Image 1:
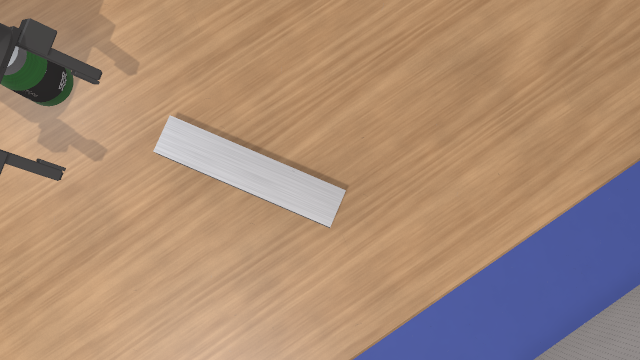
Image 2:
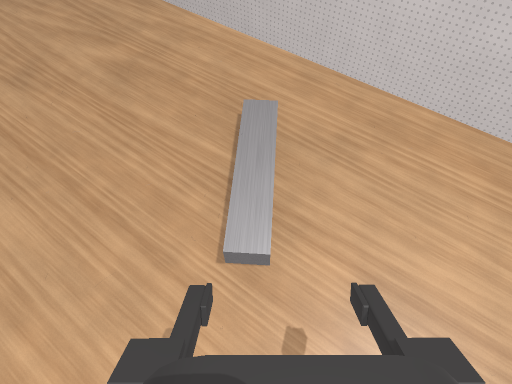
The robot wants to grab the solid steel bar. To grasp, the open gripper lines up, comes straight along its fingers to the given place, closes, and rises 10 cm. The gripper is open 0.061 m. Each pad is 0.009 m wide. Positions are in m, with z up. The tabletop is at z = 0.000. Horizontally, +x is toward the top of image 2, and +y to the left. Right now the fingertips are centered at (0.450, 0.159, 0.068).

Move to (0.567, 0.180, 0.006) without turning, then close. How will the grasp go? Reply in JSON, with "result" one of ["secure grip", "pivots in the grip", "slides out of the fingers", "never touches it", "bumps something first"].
{"result": "secure grip"}
